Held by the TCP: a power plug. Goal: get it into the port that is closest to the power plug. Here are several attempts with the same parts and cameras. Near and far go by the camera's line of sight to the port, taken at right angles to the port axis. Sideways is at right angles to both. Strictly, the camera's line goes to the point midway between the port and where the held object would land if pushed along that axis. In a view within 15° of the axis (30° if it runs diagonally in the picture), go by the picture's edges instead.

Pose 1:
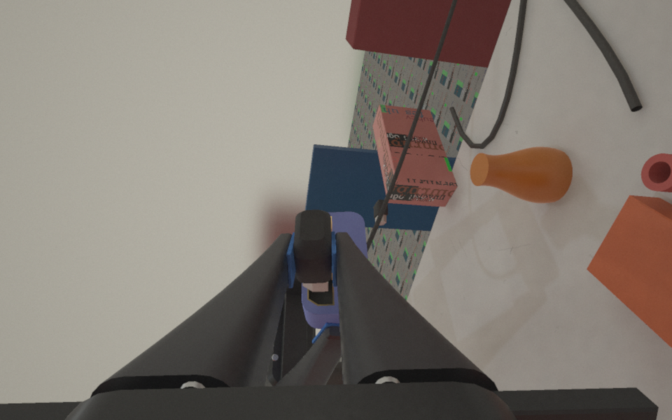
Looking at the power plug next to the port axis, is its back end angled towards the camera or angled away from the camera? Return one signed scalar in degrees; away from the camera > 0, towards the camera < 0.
8
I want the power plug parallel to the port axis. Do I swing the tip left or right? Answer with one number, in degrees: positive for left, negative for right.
-3
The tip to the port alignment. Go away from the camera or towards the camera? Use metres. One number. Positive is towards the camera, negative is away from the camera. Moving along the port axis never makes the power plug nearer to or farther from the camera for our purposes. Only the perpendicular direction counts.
0.001
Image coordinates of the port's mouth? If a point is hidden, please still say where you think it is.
(320, 284)
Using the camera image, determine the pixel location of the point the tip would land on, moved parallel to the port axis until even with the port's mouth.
(317, 283)

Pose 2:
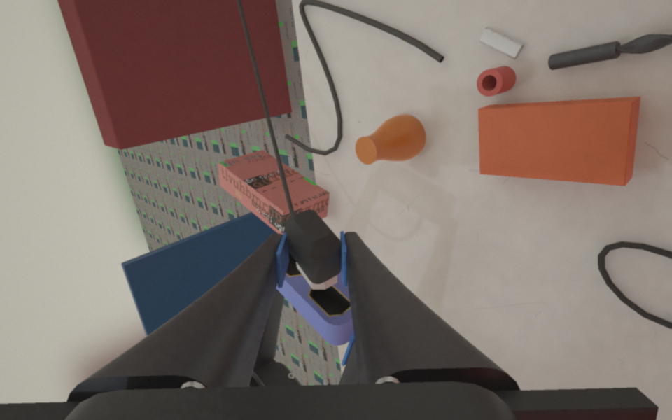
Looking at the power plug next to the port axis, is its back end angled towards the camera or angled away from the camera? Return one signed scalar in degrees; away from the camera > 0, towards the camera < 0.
-1
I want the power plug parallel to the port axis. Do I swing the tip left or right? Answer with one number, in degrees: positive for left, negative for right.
-1
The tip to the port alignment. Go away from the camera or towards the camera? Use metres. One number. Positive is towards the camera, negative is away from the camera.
0.008
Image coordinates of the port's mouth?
(328, 298)
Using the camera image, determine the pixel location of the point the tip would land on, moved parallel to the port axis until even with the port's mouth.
(316, 285)

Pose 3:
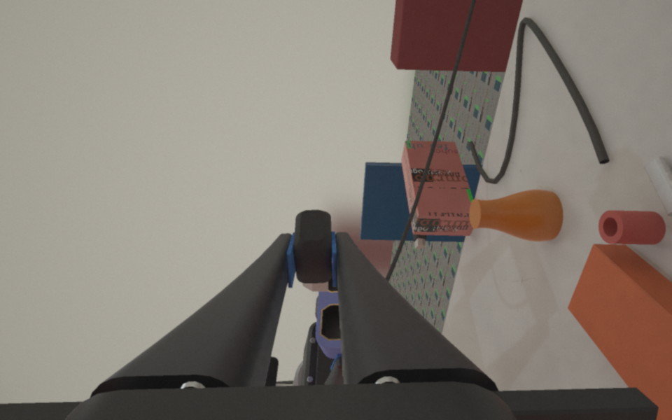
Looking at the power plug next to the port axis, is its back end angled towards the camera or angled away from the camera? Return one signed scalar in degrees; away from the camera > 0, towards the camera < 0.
1
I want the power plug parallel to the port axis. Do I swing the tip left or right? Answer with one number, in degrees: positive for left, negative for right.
-12
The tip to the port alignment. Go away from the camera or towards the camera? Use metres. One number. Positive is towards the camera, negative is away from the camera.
-0.004
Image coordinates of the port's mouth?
(331, 321)
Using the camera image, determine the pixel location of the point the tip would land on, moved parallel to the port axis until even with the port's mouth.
(338, 324)

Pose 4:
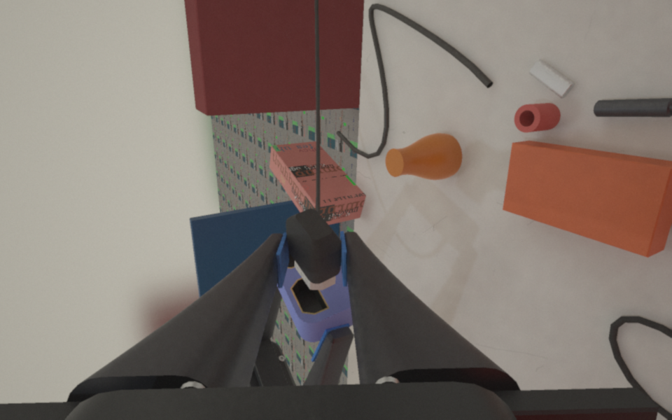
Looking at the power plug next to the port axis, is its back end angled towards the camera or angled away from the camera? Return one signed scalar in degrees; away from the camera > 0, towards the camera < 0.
1
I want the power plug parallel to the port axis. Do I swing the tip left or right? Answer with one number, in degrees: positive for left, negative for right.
-2
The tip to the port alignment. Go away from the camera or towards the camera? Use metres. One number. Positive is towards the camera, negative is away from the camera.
0.000
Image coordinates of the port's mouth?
(308, 295)
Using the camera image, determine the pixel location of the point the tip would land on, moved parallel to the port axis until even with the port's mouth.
(314, 294)

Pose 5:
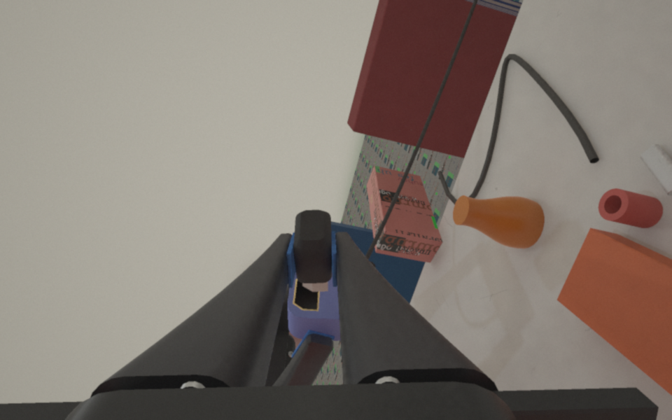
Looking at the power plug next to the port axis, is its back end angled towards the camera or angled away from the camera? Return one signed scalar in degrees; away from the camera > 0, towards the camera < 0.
-4
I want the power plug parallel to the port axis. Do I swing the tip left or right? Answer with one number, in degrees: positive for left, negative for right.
4
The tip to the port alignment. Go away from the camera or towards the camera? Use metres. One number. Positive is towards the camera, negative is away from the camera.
-0.005
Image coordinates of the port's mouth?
(307, 291)
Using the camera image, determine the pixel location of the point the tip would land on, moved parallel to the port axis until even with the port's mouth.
(314, 300)

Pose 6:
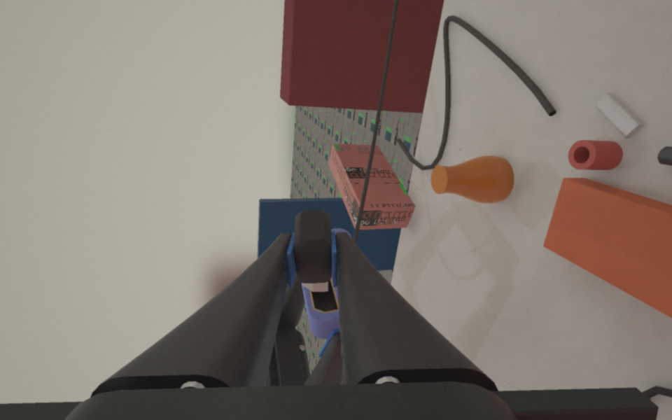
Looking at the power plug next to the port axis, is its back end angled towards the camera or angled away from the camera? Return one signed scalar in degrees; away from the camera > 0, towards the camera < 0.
0
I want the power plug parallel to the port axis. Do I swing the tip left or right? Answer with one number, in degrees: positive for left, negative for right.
0
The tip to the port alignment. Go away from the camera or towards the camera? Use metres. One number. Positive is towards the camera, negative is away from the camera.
-0.005
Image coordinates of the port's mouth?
(322, 294)
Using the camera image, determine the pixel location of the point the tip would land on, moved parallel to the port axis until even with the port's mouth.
(317, 302)
